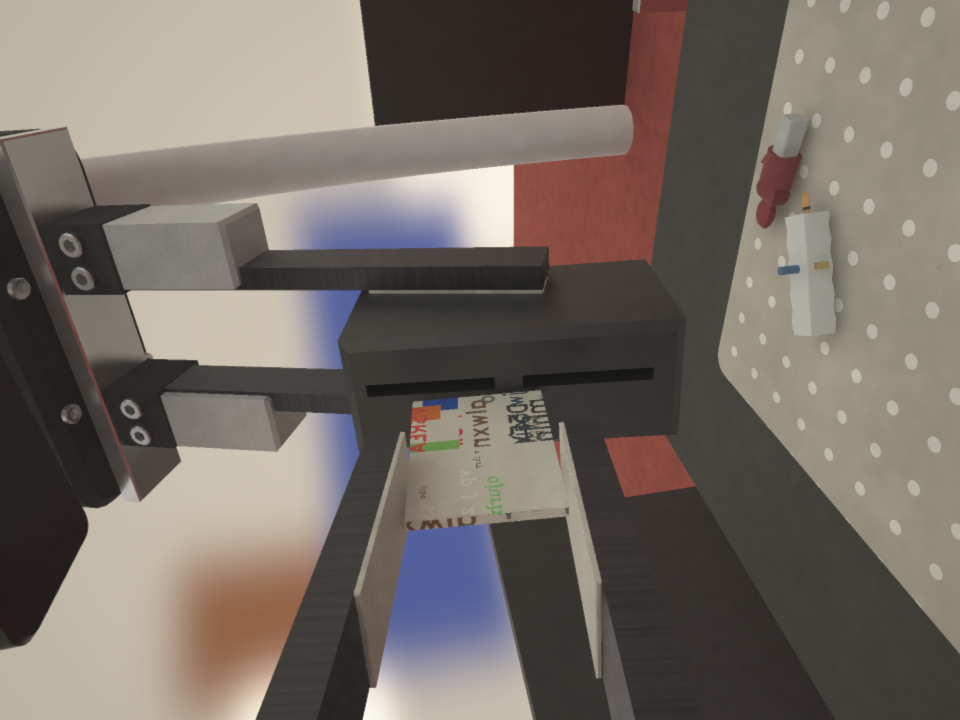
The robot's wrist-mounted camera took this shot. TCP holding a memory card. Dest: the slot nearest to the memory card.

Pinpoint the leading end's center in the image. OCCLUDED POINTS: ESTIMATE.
(477, 400)

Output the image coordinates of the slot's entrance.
(430, 387)

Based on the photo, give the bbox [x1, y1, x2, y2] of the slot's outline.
[365, 377, 495, 397]

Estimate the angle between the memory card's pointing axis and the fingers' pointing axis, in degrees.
10 deg

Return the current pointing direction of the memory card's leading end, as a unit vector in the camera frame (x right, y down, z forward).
[-0.05, -0.49, 0.87]

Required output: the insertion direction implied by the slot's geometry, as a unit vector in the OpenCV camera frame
[0.01, -0.45, 0.89]

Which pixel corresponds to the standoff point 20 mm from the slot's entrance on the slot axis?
(421, 447)

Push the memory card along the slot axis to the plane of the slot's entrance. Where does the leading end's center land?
(477, 395)

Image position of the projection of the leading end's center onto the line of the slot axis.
(429, 392)

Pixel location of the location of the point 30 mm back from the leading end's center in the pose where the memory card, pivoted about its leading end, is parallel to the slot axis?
(474, 503)

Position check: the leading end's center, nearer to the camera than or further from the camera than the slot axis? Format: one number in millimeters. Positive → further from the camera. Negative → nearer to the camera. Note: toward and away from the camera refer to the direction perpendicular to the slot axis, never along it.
0.9

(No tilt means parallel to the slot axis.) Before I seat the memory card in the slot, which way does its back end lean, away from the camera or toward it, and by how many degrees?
Away from the camera, by 2 degrees.

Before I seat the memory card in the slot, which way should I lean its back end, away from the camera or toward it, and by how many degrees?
Toward the camera, by 2 degrees.

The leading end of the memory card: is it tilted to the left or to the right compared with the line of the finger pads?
Left

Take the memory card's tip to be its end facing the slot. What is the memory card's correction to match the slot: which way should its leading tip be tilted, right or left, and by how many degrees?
Right, 4 degrees

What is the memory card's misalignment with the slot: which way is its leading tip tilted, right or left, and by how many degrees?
Left, 4 degrees
